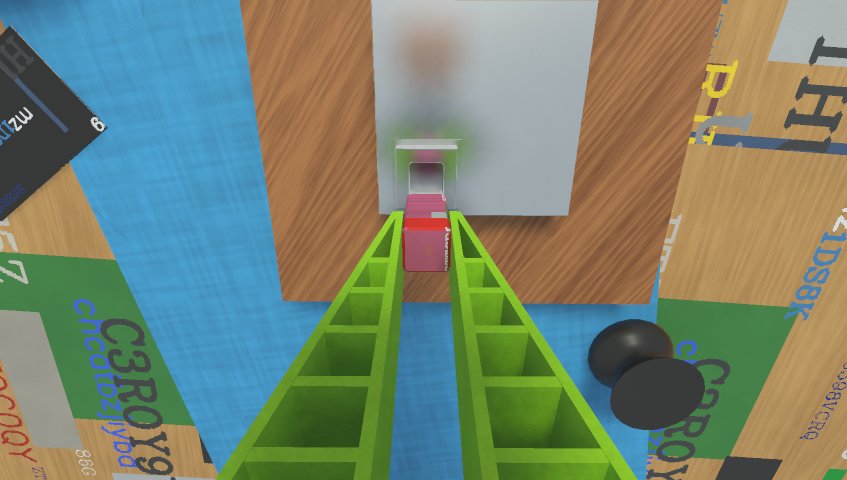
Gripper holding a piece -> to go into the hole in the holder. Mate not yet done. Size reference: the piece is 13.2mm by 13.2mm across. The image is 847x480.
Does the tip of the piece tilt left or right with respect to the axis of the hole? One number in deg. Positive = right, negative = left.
0
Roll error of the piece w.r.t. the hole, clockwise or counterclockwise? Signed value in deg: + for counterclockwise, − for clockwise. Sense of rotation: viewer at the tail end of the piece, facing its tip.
0
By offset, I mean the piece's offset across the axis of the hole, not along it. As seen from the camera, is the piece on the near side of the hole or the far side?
far
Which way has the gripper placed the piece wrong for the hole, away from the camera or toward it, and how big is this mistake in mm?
Away from the camera, 4 mm.
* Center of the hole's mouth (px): (426, 180)
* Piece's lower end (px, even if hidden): (426, 212)
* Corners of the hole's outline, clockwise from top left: (408, 162), (444, 162), (443, 197), (408, 196)
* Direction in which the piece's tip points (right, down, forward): [0.01, -0.39, 0.92]
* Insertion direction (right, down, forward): [0.01, -0.39, 0.92]
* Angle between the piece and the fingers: 7 degrees
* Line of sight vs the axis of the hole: 15 degrees
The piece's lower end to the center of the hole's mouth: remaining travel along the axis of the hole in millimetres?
Hard to tell from nearly end-on: probably 23 to 41 mm. A side view would help.
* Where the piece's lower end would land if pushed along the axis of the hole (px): (426, 190)
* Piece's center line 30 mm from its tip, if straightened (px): (425, 249)
